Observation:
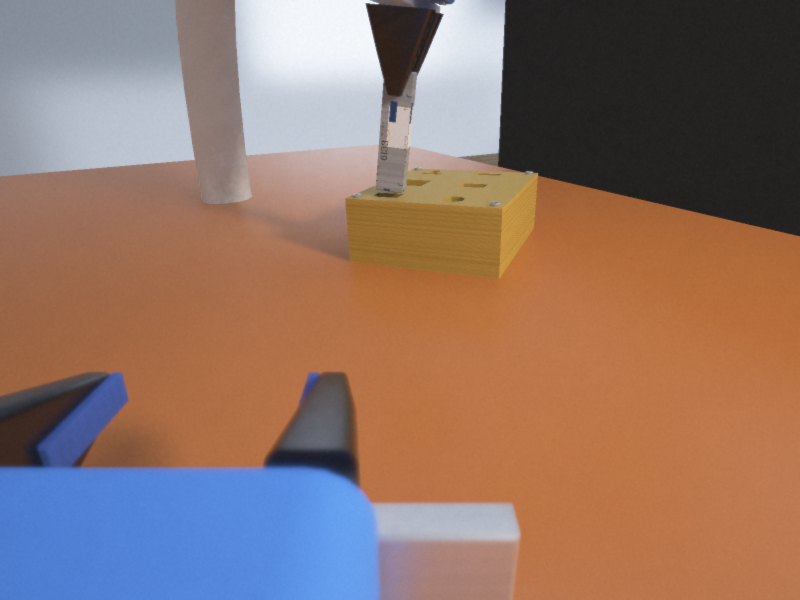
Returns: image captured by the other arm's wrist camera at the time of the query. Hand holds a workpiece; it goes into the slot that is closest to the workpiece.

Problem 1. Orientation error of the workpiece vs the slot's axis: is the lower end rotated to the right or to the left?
left

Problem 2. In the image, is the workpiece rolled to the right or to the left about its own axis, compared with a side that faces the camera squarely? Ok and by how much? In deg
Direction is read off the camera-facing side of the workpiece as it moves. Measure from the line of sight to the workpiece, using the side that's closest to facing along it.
left, 13 deg

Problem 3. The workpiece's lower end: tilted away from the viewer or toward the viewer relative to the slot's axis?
away

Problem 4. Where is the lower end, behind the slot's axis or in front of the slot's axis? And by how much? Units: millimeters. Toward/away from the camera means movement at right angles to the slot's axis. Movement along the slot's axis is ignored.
Unclear from this view: probably between 4.0 mm in front and 10.0 mm behind. I'd look again from closer, or from another side.

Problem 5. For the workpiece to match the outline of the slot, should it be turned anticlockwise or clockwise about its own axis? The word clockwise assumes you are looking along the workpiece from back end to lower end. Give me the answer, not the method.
clockwise

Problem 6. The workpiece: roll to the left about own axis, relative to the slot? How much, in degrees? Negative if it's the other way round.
-11
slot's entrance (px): (387, 195)
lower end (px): (390, 189)
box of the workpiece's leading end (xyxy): [376, 185, 404, 193]
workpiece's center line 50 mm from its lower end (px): (398, 106)
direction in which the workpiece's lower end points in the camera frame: [-0.09, 0.89, 0.45]
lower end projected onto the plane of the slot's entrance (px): (391, 194)
